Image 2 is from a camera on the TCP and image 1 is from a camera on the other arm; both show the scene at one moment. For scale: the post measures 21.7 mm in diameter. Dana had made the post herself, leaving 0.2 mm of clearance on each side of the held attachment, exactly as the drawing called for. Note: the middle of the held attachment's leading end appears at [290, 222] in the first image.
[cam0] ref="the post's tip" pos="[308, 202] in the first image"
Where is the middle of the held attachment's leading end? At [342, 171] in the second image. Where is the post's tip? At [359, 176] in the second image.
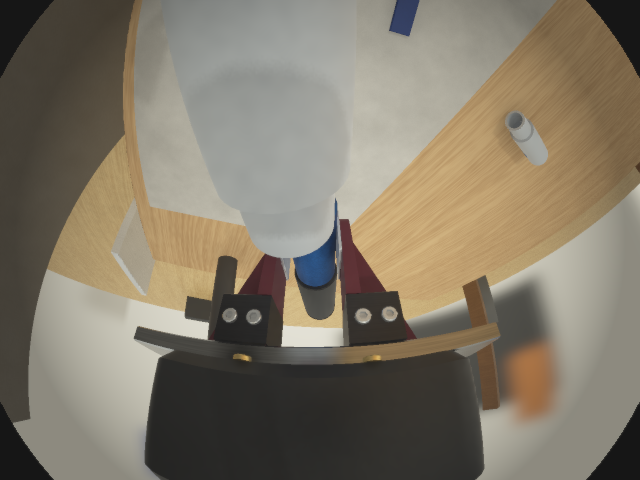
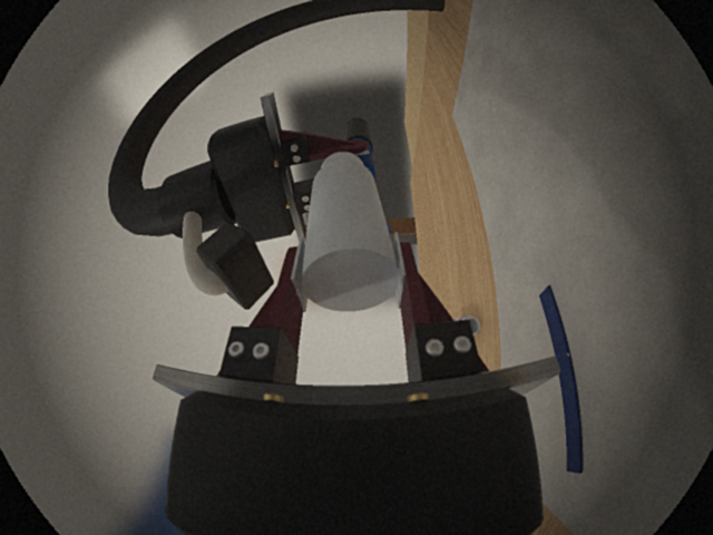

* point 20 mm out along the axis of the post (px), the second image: [360, 191]
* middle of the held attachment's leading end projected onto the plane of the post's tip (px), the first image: [291, 225]
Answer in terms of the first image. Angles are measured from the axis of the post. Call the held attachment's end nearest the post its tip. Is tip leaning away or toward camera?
toward
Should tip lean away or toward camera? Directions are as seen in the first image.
away
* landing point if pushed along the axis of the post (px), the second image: [342, 170]
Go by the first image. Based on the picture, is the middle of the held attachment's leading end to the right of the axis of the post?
no
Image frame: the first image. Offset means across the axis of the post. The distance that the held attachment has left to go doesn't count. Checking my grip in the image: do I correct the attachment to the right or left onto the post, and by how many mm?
Right, 7.1 mm
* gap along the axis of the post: 1.6 mm
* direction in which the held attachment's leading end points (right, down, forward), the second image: [-0.08, -0.73, 0.67]
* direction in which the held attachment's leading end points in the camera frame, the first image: [0.03, 0.62, 0.79]
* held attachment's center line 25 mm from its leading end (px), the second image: [344, 190]
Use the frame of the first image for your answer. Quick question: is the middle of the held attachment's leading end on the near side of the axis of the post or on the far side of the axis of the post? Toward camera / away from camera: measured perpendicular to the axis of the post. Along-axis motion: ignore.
near side
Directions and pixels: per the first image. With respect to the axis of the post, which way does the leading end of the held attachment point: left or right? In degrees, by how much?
1° left
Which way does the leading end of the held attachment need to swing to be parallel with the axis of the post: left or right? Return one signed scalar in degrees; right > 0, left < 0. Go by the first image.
+1
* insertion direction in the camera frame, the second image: [-0.01, -0.74, 0.68]
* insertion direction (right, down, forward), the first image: [0.03, 0.56, 0.83]
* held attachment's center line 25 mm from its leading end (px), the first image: [279, 157]
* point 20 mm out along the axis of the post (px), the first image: [303, 157]
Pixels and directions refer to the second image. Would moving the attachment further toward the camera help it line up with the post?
No
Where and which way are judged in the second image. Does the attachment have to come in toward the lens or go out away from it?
out
